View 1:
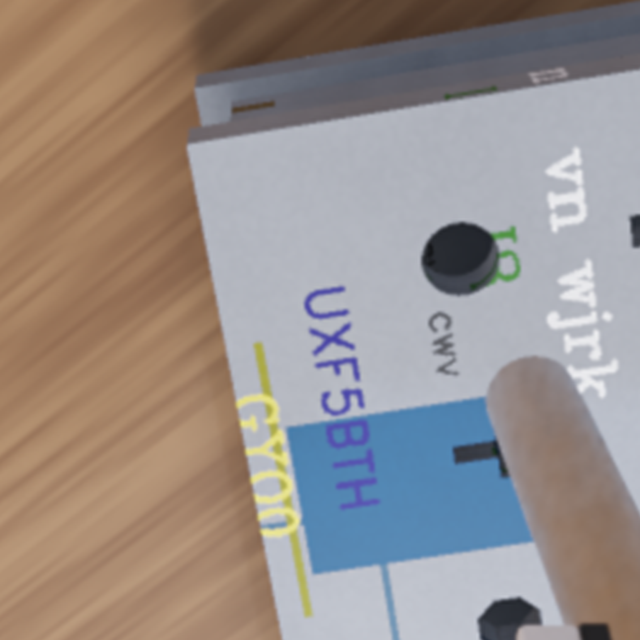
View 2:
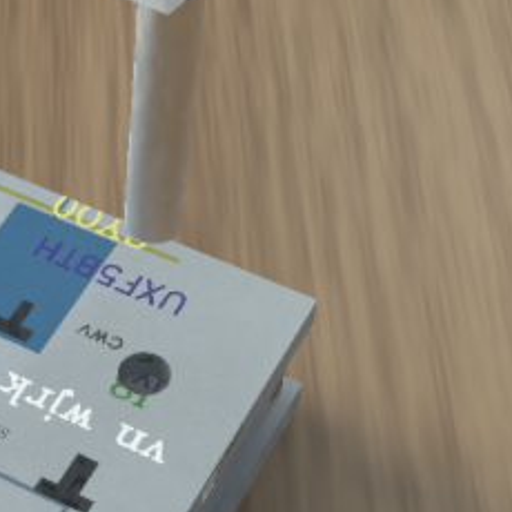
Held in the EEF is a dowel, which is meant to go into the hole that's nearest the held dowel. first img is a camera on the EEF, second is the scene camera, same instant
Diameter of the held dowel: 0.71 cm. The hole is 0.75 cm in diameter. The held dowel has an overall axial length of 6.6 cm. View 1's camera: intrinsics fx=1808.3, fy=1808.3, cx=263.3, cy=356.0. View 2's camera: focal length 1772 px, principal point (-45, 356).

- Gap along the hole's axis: 34.1 mm
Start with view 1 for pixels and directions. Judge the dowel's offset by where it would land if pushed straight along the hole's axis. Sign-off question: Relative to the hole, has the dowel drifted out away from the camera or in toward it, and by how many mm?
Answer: In toward the camera, 0.6 mm
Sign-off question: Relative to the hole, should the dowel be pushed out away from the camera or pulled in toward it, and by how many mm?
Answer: Out away from the camera, 0.6 mm
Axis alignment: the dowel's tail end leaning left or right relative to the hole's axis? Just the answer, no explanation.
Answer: Right
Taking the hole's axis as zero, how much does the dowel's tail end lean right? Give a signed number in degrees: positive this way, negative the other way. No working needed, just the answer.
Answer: 2
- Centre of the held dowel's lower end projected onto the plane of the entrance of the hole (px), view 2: (143, 386)
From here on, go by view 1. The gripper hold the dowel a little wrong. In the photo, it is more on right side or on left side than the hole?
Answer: Right side
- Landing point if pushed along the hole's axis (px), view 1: (481, 246)
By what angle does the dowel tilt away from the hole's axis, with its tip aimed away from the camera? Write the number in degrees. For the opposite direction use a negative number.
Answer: 2
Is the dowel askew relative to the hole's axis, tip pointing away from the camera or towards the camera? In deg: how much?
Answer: Away, 2 degrees
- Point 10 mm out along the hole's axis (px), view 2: (146, 330)
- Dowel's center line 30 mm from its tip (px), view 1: (607, 576)
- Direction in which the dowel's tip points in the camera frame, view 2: [0.04, 0.56, 0.82]
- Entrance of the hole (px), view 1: (460, 259)
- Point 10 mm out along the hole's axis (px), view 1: (471, 297)
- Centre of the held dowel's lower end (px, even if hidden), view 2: (152, 225)
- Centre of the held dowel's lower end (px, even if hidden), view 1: (530, 394)
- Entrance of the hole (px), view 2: (144, 373)
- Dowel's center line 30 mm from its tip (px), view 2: (166, 55)
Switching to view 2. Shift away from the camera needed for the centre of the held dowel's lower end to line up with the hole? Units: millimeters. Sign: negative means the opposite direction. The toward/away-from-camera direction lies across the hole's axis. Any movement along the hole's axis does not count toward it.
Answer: 2.3
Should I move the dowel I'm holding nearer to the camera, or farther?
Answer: I should move it farther.
